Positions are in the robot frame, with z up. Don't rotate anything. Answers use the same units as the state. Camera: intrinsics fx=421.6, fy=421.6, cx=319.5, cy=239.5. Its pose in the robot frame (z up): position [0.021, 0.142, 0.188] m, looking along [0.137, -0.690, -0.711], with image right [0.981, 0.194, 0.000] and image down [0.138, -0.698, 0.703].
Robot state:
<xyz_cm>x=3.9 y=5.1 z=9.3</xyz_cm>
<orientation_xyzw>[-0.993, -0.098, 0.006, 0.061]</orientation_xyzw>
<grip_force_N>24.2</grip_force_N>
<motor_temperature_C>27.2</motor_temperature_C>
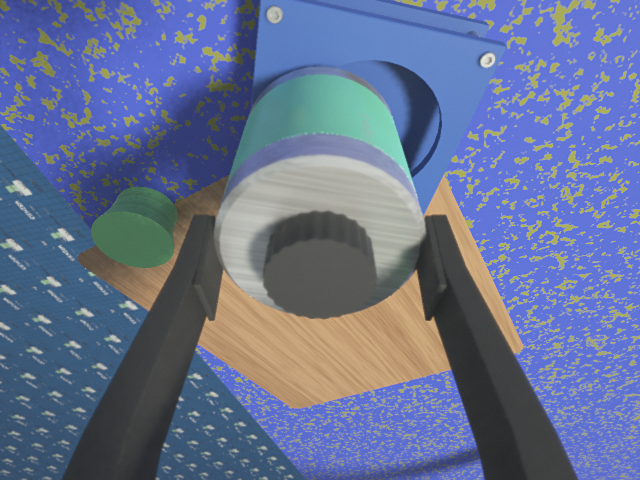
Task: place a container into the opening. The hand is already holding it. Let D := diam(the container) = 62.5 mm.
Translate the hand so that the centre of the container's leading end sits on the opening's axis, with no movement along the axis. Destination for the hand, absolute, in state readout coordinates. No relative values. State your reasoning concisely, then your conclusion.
Now at x=3.9 y=5.1 z=9.3
Move by x=1.9 y=0.4 z=0.0
x: 3.9 + 1.9 = 5.8
y: 5.1 + 0.4 = 5.5
z: 9.3 + 0.0 = 9.3
Final answer: x=5.8 y=5.5 z=9.3

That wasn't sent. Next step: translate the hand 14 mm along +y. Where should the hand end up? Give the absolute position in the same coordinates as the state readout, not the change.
x=3.9 y=6.5 z=9.3

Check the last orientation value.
[-0.993, -0.098, 0.006, 0.061]
